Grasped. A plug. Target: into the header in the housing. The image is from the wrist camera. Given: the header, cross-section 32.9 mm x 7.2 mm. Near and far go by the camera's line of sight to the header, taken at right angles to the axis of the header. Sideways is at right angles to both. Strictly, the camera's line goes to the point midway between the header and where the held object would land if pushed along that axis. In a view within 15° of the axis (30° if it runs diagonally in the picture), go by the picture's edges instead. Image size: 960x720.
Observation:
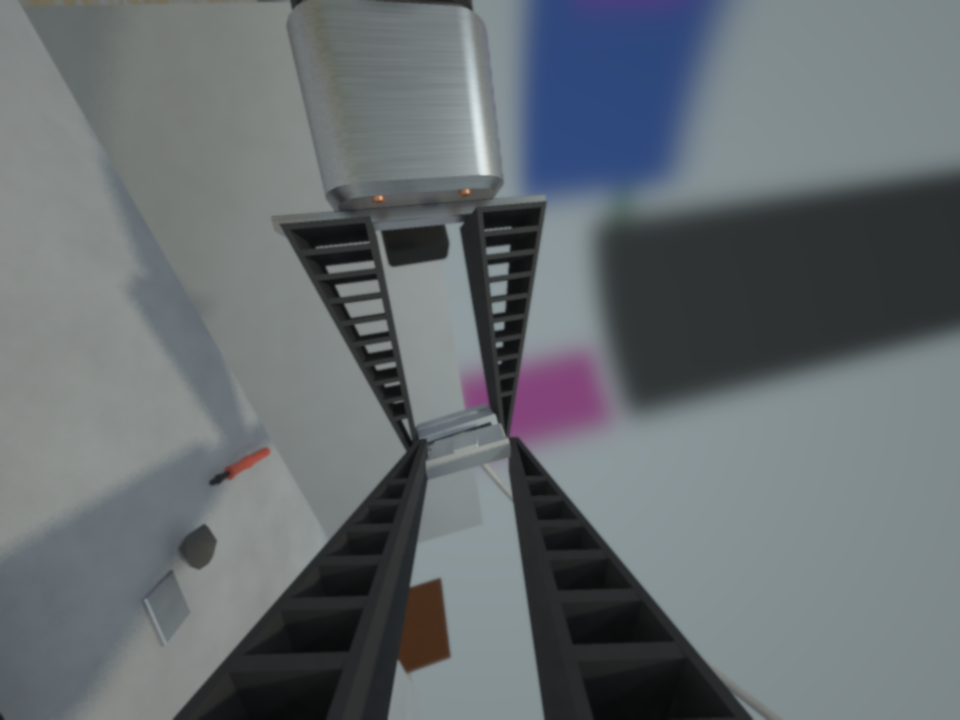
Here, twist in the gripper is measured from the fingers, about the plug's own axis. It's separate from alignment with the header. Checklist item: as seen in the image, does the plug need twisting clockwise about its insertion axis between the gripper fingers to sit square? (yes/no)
Yes
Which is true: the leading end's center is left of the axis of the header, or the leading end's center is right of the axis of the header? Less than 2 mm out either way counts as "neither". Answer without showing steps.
right
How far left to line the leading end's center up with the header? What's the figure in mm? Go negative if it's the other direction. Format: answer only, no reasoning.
3.2
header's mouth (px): (461, 438)
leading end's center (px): (469, 438)
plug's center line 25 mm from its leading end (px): (468, 457)
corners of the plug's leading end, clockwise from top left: (434, 441), (500, 422), (504, 436), (438, 454)
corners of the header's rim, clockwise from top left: (426, 442), (491, 421), (494, 435), (430, 456)
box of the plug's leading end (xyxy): [434, 422, 504, 454]
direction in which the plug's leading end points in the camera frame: [-0.02, -0.04, 1.00]
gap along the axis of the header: 5.9 mm
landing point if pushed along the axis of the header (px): (467, 435)
